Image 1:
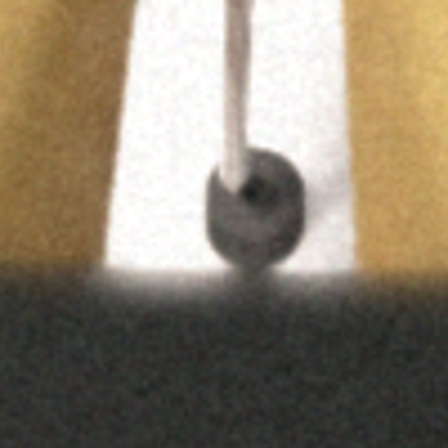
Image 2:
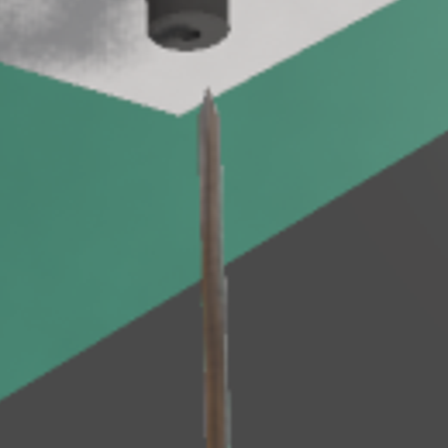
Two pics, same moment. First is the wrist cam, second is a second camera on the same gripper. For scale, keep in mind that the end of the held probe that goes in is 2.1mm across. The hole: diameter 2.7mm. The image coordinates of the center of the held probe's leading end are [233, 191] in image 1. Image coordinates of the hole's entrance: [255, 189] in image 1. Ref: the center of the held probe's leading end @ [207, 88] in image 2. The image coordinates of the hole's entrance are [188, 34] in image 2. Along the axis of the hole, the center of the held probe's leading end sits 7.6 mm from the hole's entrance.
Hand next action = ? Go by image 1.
Tilt the held probe's tail end 2° to the far side, pivoting on its tip. Shift the held probe 1.7 mm right and 3.9 mm to the far side. Then slide it straight in.
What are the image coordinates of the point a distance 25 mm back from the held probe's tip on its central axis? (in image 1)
[237, 44]
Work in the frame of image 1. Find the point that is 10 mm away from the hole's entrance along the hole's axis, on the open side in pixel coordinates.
[256, 131]
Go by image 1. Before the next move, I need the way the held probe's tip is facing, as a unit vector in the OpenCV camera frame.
[-0.04, 0.58, 0.81]
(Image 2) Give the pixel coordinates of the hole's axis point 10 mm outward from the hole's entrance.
[191, 129]
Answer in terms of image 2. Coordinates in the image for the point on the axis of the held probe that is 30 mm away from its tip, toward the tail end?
[216, 390]
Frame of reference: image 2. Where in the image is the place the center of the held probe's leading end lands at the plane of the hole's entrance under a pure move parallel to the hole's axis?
[205, 15]
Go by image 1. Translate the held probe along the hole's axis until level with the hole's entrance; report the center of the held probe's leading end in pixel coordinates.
[232, 234]
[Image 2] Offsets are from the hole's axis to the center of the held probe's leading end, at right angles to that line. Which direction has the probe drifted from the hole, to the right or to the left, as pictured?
It has drifted to the right.
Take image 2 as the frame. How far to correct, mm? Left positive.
1.7 mm
